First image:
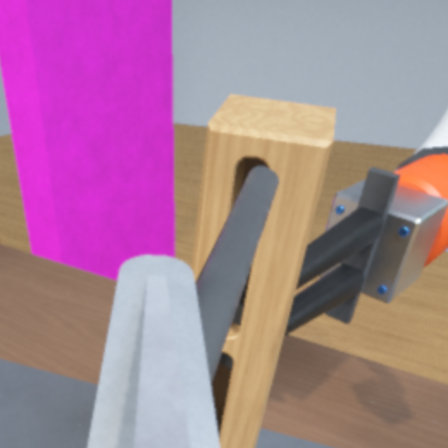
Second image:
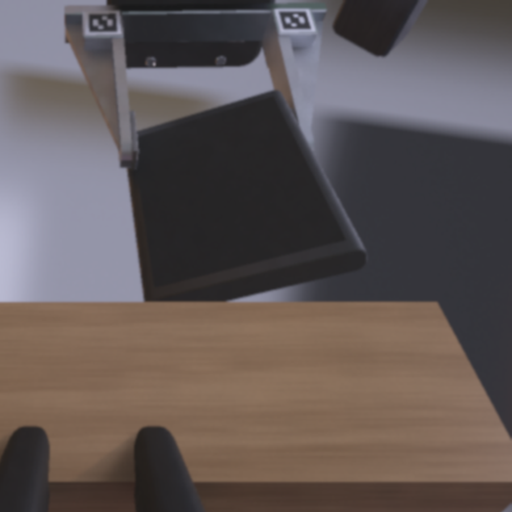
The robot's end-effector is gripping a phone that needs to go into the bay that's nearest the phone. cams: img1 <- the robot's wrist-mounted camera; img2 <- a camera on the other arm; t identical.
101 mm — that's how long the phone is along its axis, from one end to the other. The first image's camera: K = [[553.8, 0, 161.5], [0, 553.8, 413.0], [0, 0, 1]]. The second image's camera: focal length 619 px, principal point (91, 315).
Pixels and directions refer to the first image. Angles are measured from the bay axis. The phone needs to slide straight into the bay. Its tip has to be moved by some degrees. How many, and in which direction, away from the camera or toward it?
2.0 degrees, away from the camera.
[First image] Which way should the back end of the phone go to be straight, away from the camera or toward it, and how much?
Toward the camera, 2.0 degrees.
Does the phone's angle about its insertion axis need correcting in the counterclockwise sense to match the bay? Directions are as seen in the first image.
Yes.
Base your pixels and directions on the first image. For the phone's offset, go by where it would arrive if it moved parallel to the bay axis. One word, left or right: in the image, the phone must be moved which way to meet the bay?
right
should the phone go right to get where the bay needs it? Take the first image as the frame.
yes
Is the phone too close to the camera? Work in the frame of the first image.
Yes.
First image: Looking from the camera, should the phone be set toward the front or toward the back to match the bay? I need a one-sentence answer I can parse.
It should be set toward the back.
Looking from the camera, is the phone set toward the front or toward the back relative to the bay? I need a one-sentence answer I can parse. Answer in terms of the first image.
It is set toward the front.
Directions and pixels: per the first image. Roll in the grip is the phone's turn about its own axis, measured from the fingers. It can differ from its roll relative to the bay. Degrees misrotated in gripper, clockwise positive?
+17.6°
